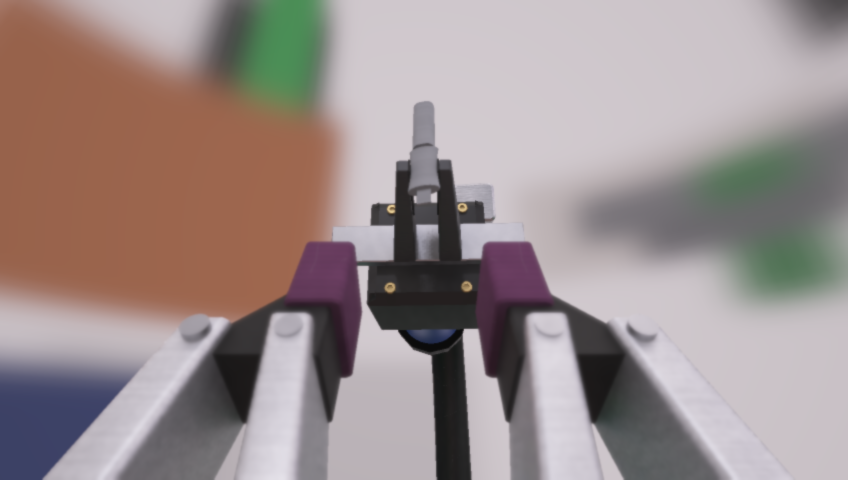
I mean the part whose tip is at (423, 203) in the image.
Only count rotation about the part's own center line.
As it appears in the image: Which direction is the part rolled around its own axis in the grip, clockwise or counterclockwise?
counterclockwise
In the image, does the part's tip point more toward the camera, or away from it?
toward
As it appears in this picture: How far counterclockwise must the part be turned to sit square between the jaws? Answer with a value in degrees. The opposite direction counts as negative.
-10
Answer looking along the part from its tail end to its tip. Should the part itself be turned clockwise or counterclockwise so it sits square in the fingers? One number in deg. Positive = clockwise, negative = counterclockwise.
-10
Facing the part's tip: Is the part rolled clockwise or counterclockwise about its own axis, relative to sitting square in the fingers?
counterclockwise
